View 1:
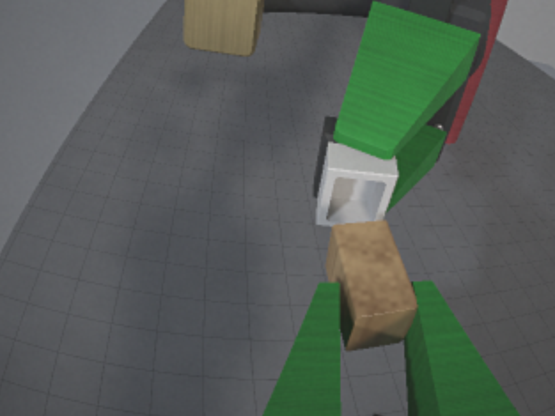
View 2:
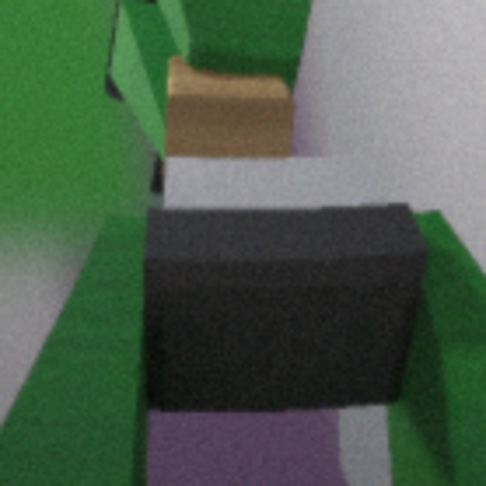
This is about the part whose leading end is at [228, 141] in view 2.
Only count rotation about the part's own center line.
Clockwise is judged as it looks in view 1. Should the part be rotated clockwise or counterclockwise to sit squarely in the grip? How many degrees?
6 degrees counterclockwise
